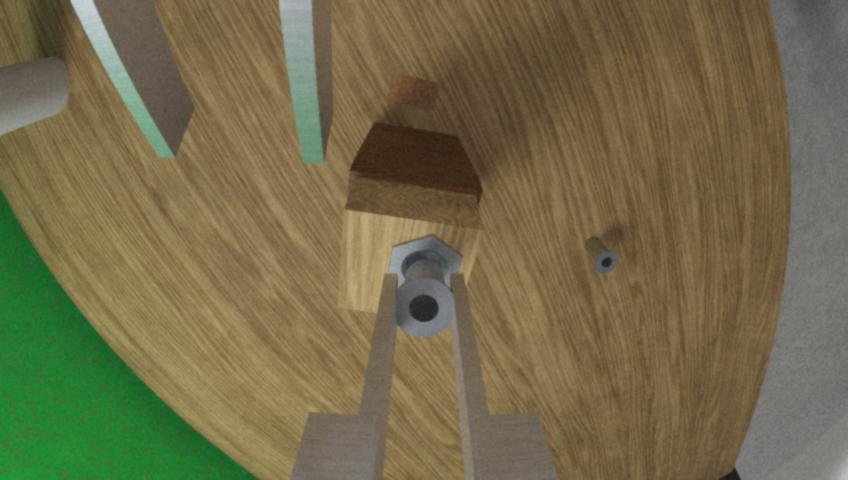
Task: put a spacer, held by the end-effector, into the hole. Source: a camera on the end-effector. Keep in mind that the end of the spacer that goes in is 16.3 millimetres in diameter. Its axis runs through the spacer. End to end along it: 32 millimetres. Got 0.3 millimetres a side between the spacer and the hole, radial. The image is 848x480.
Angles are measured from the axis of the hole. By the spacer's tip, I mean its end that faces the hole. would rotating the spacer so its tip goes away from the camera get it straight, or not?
no
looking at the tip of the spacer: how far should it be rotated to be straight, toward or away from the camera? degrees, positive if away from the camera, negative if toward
-21°
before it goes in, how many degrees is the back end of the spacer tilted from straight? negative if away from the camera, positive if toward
+21°
